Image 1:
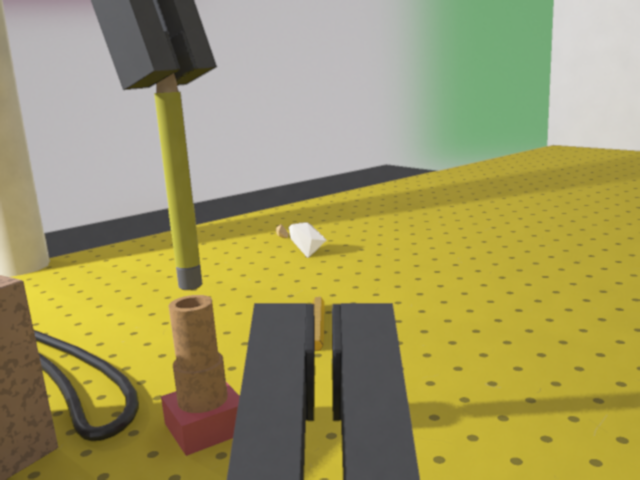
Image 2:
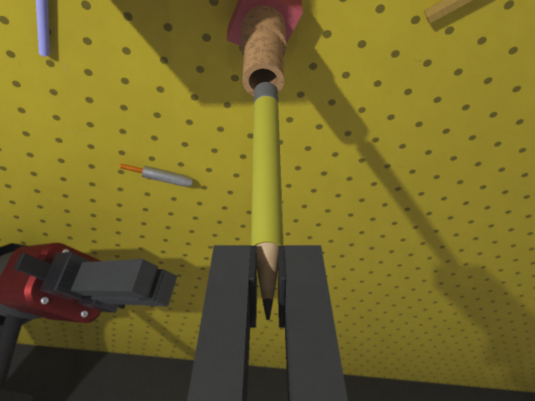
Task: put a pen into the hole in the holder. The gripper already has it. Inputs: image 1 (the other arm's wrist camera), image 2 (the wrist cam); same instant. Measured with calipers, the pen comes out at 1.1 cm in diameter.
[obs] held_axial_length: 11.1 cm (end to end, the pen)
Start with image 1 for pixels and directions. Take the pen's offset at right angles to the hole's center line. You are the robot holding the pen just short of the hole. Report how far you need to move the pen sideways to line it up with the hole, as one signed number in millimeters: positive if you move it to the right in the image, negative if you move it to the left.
-1.0 mm
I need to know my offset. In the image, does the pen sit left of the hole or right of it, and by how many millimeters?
Right of it, 1.0 mm
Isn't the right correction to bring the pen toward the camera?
Yes
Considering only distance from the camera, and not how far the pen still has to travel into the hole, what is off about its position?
It is too far from the camera
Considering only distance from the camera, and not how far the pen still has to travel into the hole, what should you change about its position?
Move it closer to the camera
